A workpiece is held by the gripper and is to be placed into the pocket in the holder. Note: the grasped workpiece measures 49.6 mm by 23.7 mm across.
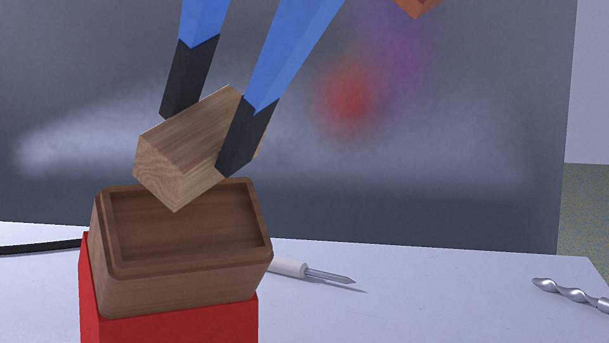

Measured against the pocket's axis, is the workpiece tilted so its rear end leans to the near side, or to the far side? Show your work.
If it were straight, the workpiece would be seen about 39° from end-on
It's seen about 42° from end-on
Its rear end leans 42 - 39 = 3° to the far side, so its leading end points to the near side
Final answer: Far side

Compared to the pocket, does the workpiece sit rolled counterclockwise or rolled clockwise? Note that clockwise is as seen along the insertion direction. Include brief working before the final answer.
Across its leading end, its midline runs from [176, 147] to [217, 183]
Matched to the pocket, that would run from [190, 143] to [203, 187]
So it's rolled about 32° counterclockwise
Final answer: Counterclockwise

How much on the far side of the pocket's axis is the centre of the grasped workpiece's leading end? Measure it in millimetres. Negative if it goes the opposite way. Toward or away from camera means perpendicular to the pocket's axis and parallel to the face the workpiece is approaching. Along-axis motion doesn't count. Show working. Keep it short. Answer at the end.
Leading end at [197, 165], pocket at [188, 219]
Gap along the axis ≈ 8.2 mm
Pushed straight in, it lands at [193, 176]
Its miss has a component of 42.0 px to the far side
Scale that way ≈ 1.98 px/mm
Offset = 42.0 / 1.98 = 21.2 mm
Final answer: +21.2

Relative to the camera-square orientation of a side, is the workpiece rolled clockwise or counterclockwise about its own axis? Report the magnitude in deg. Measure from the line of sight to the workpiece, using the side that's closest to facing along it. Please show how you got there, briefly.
Across its leading end, its midline runs from [176, 147] to [217, 183]
Square to the camera, that would run from [168, 157] to [225, 173]
So it's rolled about 33° clockwise
Final answer: 33° clockwise

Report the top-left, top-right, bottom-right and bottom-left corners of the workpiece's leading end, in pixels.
[131, 175], [217, 122], [257, 156], [173, 213]

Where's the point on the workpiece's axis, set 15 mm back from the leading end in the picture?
[204, 140]

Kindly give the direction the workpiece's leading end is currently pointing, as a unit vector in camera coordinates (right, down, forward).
[-0.28, 0.64, 0.71]
